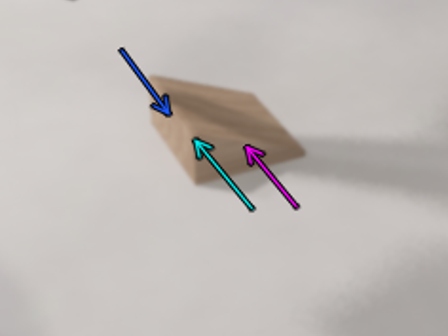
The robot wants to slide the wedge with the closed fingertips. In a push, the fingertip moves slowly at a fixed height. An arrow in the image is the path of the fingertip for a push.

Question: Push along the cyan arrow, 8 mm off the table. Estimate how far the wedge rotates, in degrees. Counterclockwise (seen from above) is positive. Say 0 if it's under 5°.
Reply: -14
